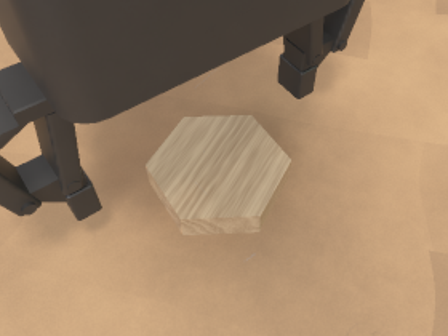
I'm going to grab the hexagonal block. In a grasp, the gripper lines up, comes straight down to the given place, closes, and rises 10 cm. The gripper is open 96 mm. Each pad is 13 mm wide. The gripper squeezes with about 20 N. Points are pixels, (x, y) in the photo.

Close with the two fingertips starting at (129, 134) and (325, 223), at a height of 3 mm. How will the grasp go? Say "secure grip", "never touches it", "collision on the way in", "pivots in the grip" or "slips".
secure grip
